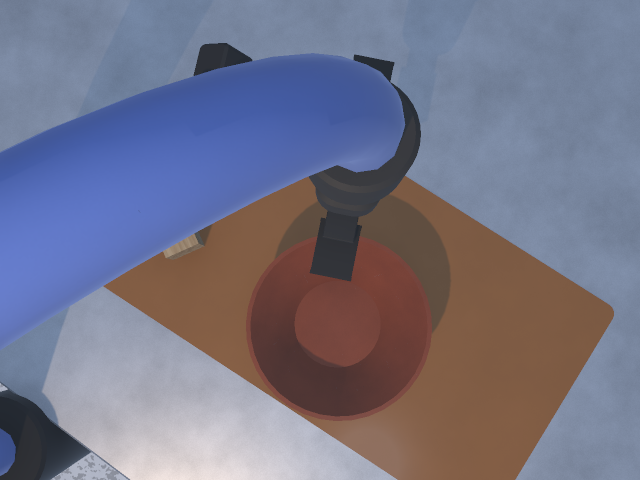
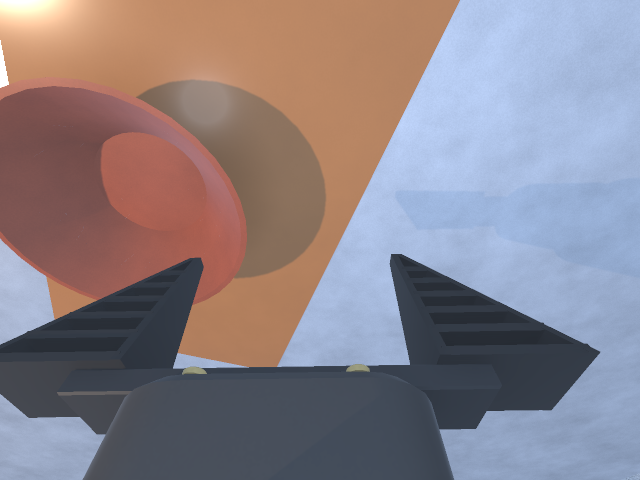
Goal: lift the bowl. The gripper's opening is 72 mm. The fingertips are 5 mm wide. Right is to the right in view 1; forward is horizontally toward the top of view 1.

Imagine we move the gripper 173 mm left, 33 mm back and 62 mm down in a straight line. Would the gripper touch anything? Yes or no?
No
